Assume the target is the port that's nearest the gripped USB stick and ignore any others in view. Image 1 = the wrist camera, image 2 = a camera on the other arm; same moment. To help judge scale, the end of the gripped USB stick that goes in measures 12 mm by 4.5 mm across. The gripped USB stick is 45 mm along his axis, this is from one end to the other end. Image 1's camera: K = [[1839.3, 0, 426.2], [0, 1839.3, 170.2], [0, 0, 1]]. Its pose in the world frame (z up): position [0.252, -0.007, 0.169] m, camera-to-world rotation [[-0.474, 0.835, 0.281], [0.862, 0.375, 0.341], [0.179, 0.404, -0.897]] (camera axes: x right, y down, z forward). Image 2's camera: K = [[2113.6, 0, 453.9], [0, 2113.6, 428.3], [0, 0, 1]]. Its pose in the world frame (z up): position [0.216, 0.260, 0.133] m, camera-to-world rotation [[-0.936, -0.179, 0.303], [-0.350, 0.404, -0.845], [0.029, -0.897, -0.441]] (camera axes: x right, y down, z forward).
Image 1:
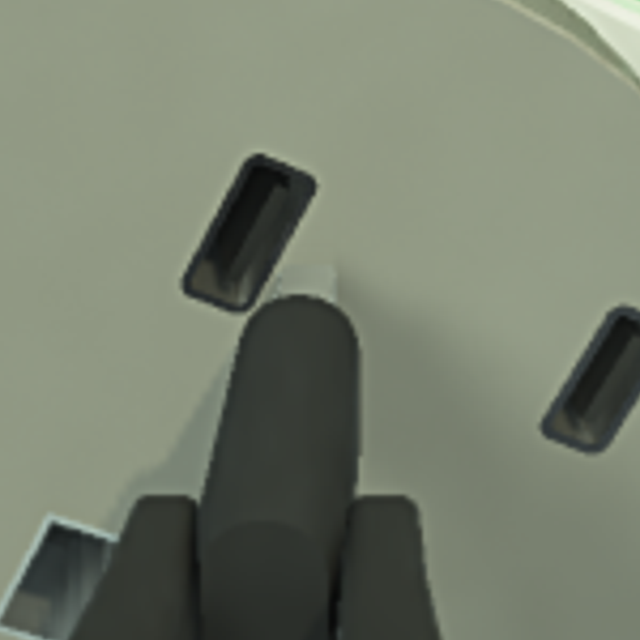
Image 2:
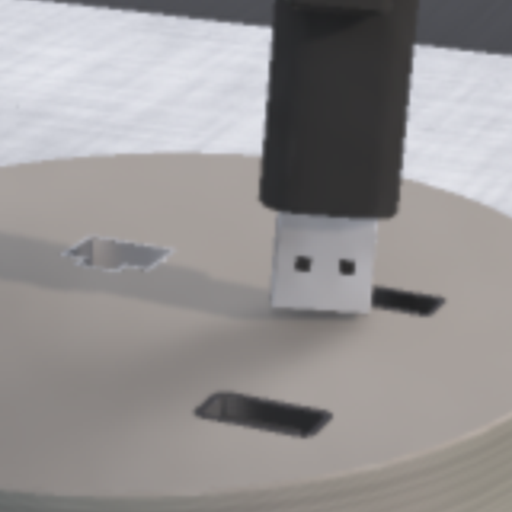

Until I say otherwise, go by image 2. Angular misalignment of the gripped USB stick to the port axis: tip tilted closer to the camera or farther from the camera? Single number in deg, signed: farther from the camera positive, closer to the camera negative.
-11
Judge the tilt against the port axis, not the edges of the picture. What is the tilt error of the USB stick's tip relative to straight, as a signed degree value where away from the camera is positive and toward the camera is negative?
-11°
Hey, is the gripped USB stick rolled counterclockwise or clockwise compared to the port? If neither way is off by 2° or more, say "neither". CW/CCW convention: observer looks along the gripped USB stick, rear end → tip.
counterclockwise
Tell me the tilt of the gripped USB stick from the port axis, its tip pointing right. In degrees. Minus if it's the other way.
-5
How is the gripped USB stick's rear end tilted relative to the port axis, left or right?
right
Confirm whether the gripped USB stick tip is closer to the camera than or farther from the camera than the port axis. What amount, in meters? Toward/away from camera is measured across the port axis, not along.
0.0057 m closer
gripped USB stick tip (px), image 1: [309, 330]
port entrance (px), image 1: [248, 235]
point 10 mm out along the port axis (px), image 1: [260, 291]
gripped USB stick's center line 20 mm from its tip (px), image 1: [293, 436]
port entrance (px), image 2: [387, 298]
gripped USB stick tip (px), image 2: [319, 307]
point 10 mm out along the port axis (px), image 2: [388, 223]
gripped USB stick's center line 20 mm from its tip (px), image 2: [334, 144]
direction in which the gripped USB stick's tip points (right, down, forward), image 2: [-0.11, 0.96, 0.26]
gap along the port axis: 0.0011 m
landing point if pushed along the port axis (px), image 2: [319, 316]
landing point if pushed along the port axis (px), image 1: [308, 324]
